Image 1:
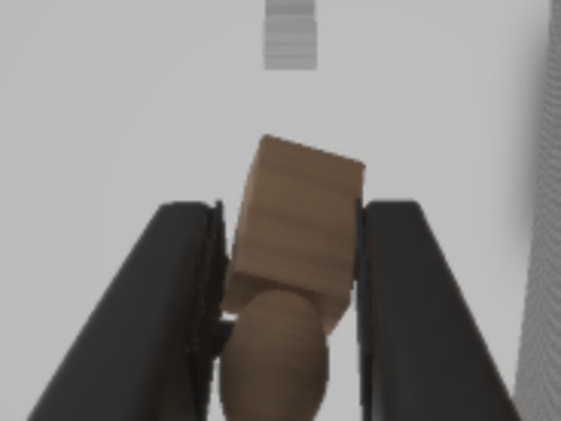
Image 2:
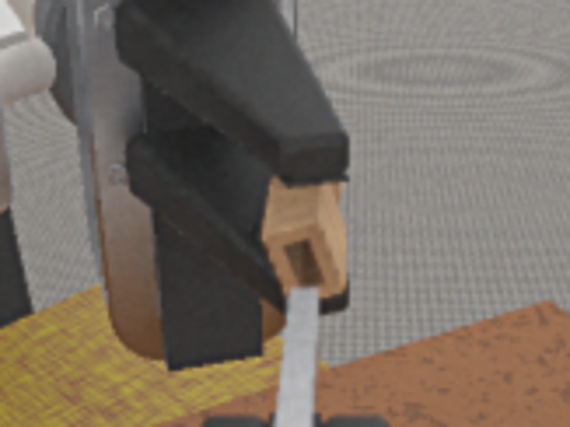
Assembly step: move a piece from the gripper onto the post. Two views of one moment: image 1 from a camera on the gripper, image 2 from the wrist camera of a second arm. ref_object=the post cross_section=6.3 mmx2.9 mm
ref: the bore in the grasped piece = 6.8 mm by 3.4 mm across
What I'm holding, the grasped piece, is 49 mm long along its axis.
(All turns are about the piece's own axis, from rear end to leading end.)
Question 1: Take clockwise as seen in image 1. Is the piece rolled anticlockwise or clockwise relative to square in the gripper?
Clockwise
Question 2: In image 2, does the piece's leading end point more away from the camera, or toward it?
Toward
